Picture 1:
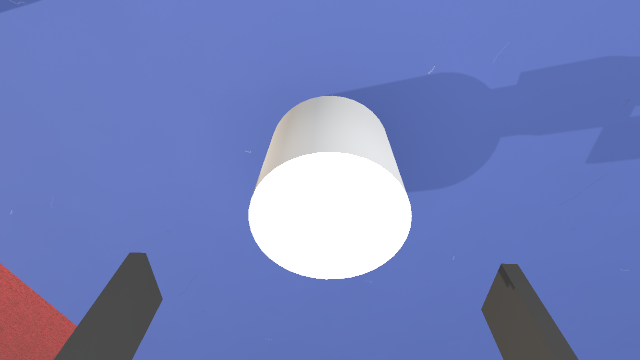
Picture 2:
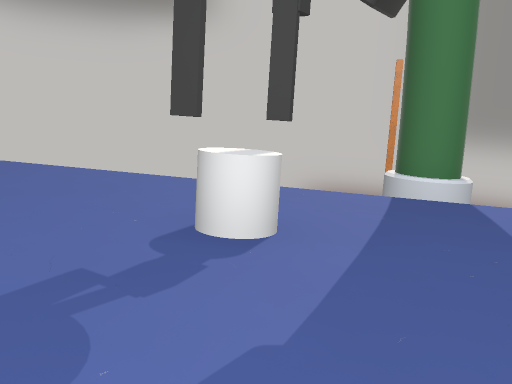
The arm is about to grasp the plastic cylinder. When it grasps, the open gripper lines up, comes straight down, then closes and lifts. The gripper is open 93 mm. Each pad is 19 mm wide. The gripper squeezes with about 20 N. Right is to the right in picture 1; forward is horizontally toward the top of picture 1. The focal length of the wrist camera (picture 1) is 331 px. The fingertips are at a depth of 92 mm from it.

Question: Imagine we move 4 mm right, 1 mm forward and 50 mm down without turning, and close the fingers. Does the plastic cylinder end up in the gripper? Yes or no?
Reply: Yes

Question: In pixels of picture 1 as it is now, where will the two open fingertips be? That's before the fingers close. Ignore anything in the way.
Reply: (218, 179) and (449, 186)
